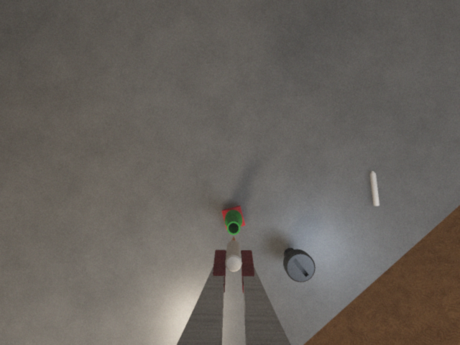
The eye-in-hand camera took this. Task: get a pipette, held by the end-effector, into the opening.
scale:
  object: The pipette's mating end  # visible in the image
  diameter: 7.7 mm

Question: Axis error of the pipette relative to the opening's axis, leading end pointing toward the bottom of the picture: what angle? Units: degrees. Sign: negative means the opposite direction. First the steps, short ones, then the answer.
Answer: Leading end at x=233, y=237
50 mm back along its center line: x=233, y=254
If it were straight, that would be at x=233, y=253
The difference has a component of 0.2 px toward the bottom of the picture
At about 1.34 px/mm, that's 0.2 / 1.34 = 0.1 mm
Its rear end leans asin(0.1 / 50) = 0° that way
Answer: 0

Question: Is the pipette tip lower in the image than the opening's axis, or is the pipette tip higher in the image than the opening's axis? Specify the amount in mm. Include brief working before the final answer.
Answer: Leading end at x=233, y=237, opening at x=233, y=228
Gap along the axis ≈ 38.5 mm
Pushed straight in, it lands at x=233, y=228
Its miss has a component of 0.8 px toward the bottom of the picture
Scale that way ≈ 0.87 px/mm
Offset = 0.8 / 0.87 = 0.9 mm
Answer: Lower, 0.9 mm

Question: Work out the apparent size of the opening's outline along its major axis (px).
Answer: 11 px

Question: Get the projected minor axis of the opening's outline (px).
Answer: 10 px

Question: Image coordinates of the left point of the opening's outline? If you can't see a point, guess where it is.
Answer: x=228, y=228

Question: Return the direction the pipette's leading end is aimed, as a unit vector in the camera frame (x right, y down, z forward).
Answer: [0.05, 0.04, 1.00]

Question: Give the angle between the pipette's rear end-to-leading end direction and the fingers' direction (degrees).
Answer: 21°

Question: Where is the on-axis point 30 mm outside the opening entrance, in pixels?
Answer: x=233, y=234
